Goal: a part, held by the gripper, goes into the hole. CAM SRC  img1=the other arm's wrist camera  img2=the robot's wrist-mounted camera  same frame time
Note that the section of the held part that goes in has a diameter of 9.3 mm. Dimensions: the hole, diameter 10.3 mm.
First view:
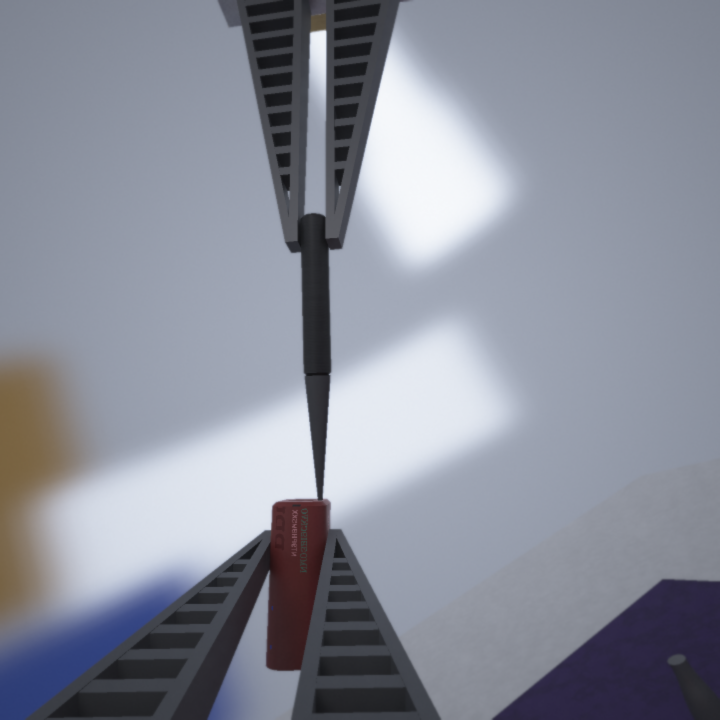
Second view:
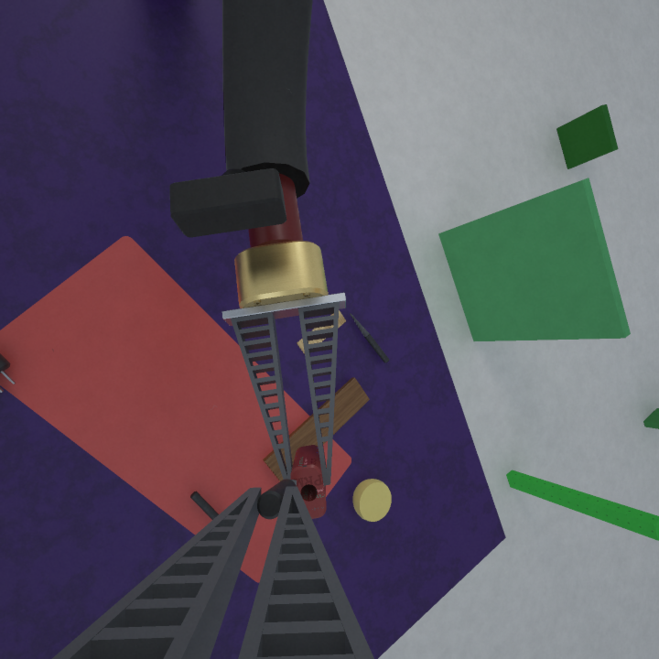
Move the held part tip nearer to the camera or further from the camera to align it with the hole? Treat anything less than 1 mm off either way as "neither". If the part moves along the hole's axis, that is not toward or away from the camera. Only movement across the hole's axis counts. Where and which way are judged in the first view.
further
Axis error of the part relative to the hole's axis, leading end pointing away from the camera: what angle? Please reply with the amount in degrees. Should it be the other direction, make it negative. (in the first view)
14
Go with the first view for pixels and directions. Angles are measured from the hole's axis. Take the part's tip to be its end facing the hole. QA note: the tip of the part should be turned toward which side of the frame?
Left
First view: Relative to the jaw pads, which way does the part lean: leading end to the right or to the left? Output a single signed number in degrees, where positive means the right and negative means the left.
-1
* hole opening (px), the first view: (302, 500)
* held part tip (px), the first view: (320, 499)
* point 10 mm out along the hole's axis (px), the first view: (302, 472)
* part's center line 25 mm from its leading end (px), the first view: (318, 428)
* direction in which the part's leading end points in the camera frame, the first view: [0.02, 1.00, -0.02]
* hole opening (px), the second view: (308, 492)
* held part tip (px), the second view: (294, 481)
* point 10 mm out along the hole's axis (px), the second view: (308, 499)
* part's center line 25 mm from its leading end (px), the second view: (290, 485)
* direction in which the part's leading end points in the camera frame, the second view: [0.01, 0.27, 0.96]
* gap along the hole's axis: 0 mm
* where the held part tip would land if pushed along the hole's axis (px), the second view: (295, 481)
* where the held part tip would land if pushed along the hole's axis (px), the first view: (320, 500)
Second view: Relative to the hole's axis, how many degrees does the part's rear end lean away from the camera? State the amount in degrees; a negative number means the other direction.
-14
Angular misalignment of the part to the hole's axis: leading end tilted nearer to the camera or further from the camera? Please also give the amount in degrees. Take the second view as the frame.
further, 14°
